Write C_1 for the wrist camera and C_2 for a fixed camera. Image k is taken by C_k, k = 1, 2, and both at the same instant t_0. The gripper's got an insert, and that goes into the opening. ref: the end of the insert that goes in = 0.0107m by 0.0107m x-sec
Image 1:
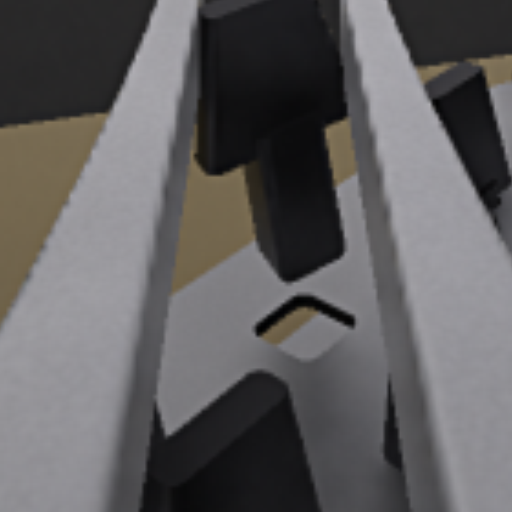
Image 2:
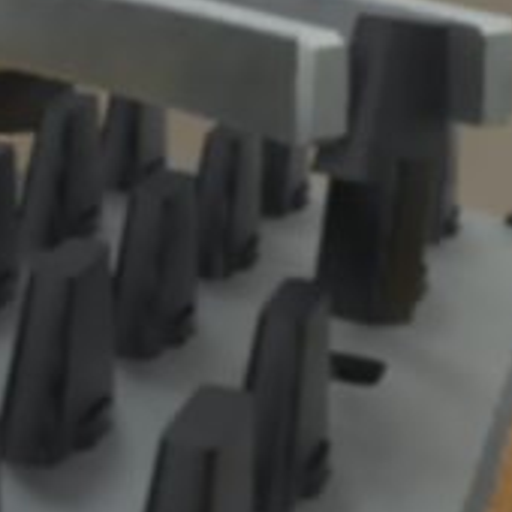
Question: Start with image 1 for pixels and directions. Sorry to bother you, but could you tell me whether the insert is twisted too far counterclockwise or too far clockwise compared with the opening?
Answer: Clockwise
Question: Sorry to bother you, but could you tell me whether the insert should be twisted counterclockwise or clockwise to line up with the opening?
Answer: Counterclockwise
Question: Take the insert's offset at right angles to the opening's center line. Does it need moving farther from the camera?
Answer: No.
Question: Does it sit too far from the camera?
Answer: Yes.
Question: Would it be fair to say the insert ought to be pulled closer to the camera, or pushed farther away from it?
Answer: pulled
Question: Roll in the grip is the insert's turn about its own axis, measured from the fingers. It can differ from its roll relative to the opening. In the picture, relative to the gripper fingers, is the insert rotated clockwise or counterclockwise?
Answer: It's rotated counterclockwise.
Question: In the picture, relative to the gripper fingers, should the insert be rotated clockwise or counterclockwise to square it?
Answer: It should be rotated clockwise.
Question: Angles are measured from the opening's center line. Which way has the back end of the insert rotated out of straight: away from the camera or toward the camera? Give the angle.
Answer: Toward the camera, 7°
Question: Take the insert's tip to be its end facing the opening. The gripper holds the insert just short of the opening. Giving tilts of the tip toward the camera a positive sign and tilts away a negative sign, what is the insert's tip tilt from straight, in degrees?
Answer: -7°
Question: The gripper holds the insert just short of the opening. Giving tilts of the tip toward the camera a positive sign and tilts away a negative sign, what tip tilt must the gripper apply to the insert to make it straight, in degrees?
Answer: +7°
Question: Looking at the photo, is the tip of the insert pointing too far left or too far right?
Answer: It's pointing too far right.
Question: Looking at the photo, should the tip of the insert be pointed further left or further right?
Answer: It should be pointed further left.
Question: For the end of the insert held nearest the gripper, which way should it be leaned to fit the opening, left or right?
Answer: right
